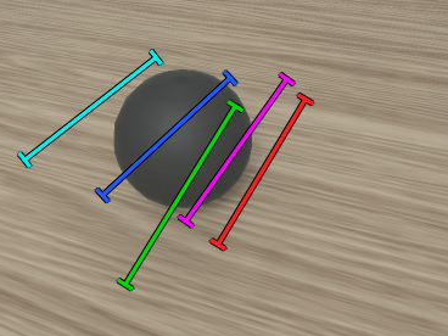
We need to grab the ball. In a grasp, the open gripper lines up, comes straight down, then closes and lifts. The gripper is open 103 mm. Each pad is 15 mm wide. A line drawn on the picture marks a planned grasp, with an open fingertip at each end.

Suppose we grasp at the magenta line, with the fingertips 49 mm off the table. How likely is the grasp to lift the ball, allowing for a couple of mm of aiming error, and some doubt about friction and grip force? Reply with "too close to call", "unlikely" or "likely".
unlikely
